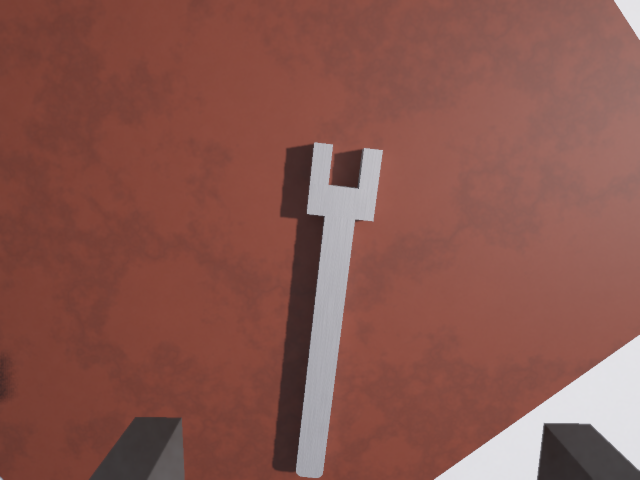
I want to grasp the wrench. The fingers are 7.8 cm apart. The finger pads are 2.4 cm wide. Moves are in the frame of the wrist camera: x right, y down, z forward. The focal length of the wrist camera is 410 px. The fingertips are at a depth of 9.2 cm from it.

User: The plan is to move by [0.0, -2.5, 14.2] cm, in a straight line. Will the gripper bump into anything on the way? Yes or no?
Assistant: Yes

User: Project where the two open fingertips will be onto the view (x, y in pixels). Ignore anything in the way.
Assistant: [267, 283] and [404, 285]

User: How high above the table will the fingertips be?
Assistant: -1.0 cm
